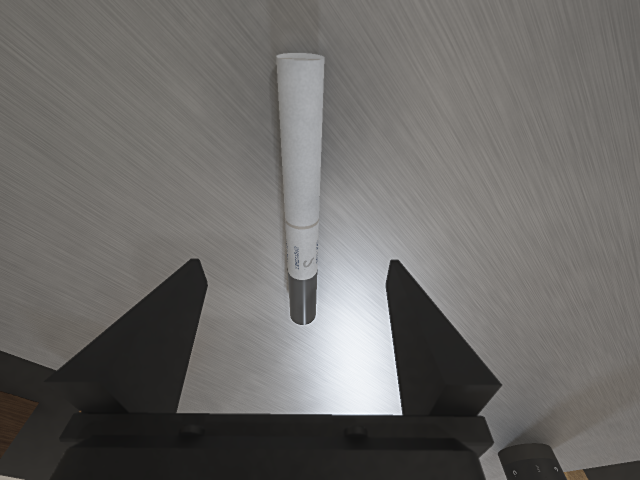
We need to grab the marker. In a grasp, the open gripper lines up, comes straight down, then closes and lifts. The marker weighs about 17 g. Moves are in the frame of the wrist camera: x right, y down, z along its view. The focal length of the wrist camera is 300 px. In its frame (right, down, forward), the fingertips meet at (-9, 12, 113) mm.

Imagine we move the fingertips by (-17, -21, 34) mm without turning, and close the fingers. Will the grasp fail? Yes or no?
No
